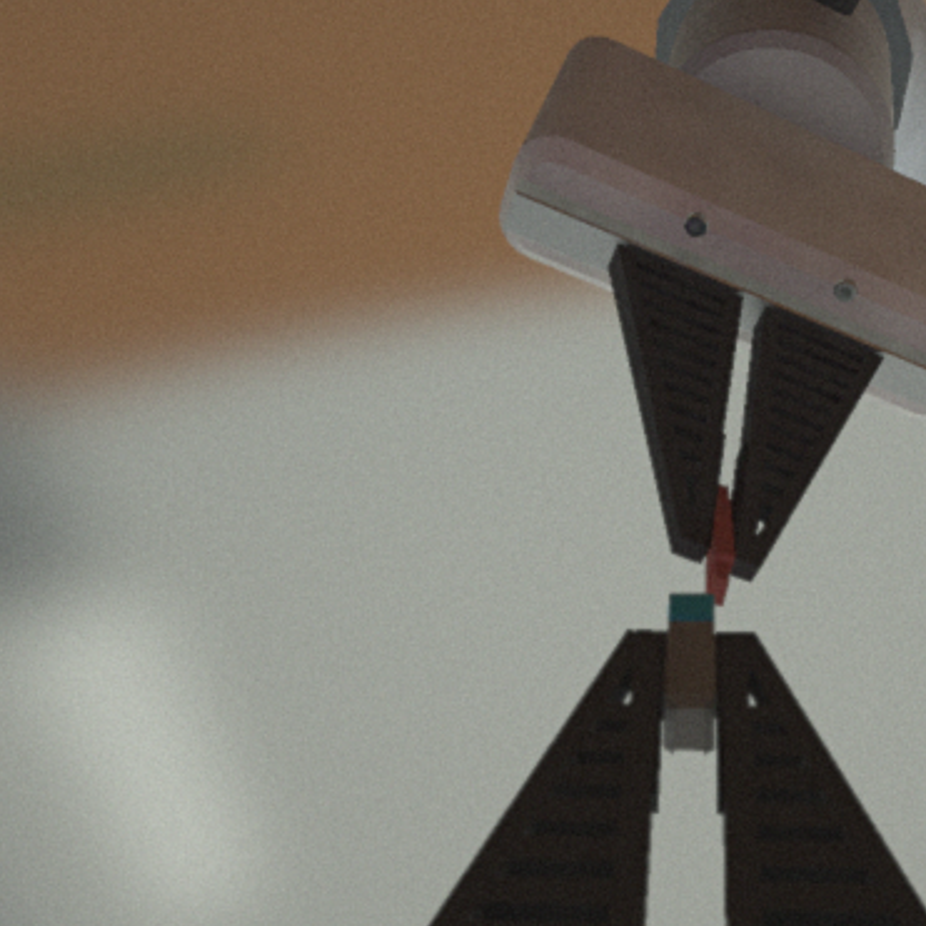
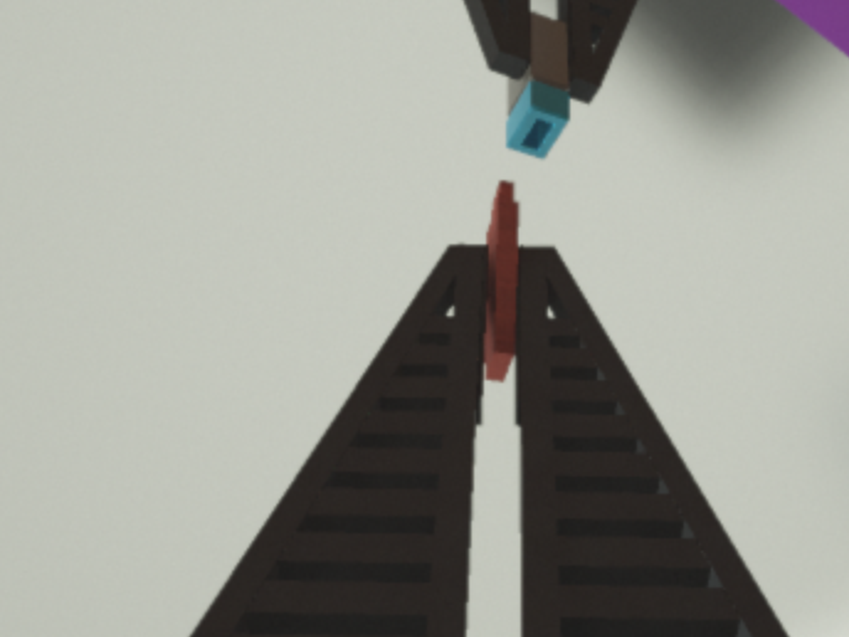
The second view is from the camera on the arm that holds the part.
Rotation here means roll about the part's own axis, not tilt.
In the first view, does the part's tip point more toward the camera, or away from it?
Toward
